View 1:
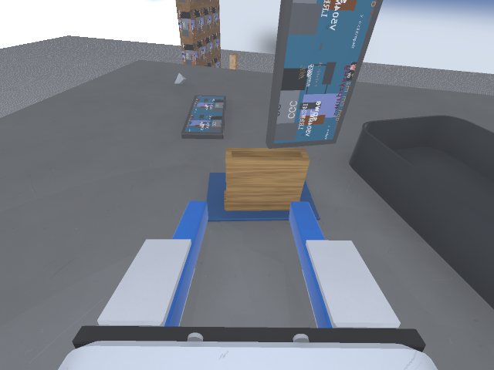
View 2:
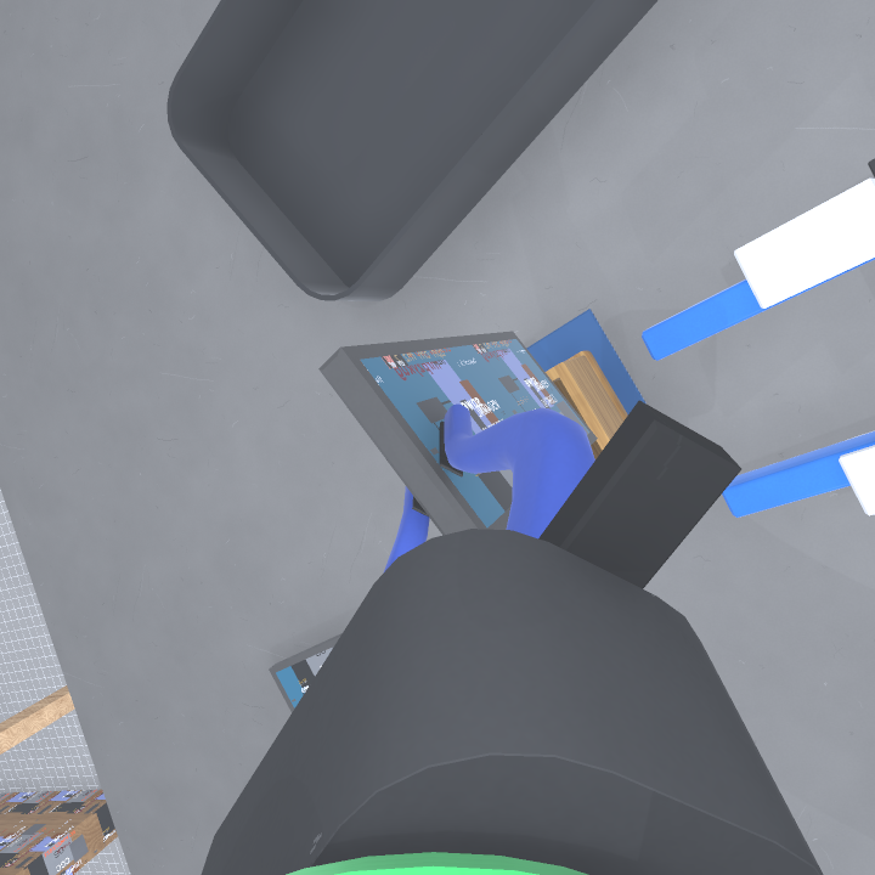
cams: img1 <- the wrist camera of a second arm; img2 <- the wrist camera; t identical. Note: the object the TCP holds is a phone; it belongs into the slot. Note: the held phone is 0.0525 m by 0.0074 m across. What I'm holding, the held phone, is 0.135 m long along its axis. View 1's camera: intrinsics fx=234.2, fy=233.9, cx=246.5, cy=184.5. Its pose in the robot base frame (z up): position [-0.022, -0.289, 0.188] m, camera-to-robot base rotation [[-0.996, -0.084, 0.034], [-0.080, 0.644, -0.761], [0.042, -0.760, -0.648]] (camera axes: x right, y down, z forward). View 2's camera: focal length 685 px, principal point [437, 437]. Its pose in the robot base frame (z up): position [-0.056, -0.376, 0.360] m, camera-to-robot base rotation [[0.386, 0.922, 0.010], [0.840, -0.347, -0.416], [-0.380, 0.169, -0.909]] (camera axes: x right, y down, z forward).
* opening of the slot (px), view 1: [267, 154]
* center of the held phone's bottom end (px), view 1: [300, 144]
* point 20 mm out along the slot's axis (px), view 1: [269, 130]
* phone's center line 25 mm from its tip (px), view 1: [307, 112]
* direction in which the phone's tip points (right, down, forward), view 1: [-0.04, 0.76, 0.65]
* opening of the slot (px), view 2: [584, 440]
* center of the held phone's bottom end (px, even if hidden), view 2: [548, 389]
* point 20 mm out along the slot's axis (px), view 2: [574, 450]
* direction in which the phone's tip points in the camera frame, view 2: [0.37, -0.17, 0.91]
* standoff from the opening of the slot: 9 mm
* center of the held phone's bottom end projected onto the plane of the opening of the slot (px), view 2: [553, 387]
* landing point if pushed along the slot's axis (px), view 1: [298, 154]

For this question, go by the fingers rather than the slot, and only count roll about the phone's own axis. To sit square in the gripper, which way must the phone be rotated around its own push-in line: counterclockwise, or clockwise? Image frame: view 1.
It must be rotated counterclockwise, by 18 degrees.

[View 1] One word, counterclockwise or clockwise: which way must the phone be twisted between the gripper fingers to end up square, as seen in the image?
counterclockwise

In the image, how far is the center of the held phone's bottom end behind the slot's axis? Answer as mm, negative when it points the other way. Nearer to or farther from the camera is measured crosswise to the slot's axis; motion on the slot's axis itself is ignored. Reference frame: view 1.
6

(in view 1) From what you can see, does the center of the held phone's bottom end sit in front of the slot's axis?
no

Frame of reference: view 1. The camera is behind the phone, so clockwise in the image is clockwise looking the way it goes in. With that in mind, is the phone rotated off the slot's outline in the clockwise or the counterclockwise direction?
It's rotated off in the counterclockwise direction.

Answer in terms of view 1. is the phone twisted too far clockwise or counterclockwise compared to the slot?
counterclockwise

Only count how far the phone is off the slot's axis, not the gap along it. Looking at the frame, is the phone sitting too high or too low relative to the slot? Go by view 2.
Too high

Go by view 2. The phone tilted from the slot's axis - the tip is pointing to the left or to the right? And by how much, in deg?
0°
